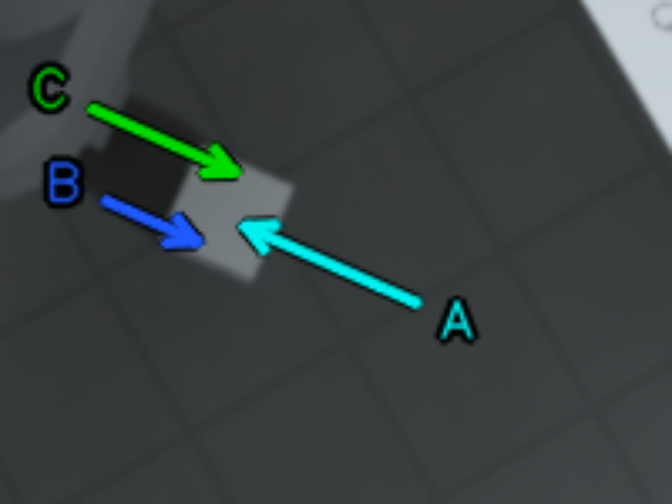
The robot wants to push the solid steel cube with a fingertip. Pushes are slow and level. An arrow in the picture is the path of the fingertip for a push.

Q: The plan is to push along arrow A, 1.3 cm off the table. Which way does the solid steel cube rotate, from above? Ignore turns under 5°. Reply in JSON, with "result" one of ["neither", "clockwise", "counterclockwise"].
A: {"result": "neither"}

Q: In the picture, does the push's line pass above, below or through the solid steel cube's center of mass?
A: Through it

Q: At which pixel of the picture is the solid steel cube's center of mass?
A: (226, 218)

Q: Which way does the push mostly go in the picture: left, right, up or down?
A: left
